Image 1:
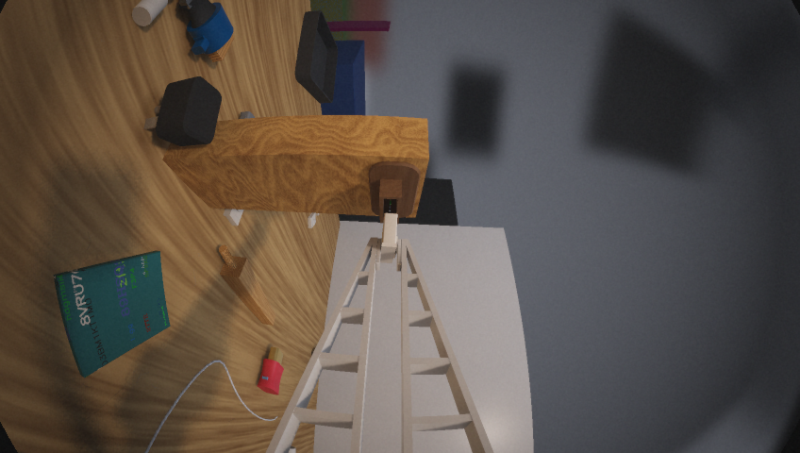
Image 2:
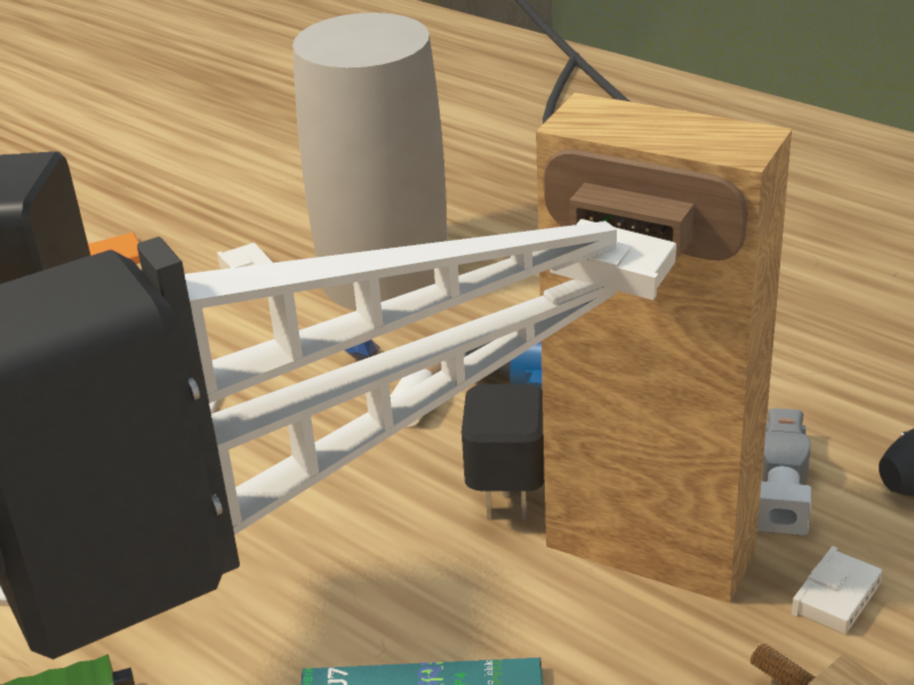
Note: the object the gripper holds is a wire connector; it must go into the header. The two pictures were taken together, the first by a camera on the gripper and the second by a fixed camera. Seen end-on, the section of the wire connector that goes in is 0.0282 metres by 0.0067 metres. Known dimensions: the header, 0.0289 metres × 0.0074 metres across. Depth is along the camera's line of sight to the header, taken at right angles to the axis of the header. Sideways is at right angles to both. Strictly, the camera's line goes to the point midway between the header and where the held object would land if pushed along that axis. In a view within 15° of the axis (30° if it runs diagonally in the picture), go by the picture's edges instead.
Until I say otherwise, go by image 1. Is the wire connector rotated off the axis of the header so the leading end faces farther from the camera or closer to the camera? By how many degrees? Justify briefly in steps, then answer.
If it were straight, the wire connector would be seen about 66° from end-on
It's seen about 66° from end-on
Its back end leans 66 - 66 = 0°
Answer: 0°

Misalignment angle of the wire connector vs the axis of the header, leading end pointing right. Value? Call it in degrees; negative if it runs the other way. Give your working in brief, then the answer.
Leading end at x=389, y=223
10 mm back along its center line: x=388, y=240
If it were straight, that would be at x=388, y=240
The difference has a component of 0.3 px left
At about 1.84 px/mm, that's 0.3 / 1.84 = 0.2 mm
Its back end leans asin(0.2 / 10) = 1° that way, so its leading end points right
Answer: 1

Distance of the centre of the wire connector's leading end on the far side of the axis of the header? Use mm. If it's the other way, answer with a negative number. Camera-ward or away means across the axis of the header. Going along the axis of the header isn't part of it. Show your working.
Image 1: leading end at x=389, y=223, header at x=389, y=211
Image 2: leading end at x=627, y=240, header at x=623, y=228
Let g be the gap along the axis, d the offset away from image 1's camera, and s the offset to the right in image 1
s ≈ 0.1 mm
In image 1 it looks 6.9 mm out along the axis: 0.9 g + 0.44 d = 6.9
In image 2 it looks 2.9 mm across the axis (right is positive): 0.85 d - 0.53 s = 2.9
Solving: g = 6.0 mm, d = 3.5 mm
Answer: 3.5

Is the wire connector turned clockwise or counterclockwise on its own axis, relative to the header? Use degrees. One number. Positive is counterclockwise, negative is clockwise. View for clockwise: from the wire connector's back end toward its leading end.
-3

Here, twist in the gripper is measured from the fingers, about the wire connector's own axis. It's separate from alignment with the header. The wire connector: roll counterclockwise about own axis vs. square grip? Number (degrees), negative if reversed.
-3
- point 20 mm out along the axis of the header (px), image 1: x=388, y=245
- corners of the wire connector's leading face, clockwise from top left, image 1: x=384, y=212, x=397, y=213, x=393, y=233, x=382, y=232
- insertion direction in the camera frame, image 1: [0.03, -0.90, 0.43]
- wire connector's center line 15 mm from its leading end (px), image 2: x=606, y=268
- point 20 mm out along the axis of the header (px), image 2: x=595, y=263
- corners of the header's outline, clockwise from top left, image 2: x=576, y=207, x=673, y=226, x=672, y=249, x=576, y=229
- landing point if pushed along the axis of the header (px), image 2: x=635, y=230
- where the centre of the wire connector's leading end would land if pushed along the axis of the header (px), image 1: x=389, y=214

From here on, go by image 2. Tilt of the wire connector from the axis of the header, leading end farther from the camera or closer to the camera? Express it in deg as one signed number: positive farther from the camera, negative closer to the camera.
-1
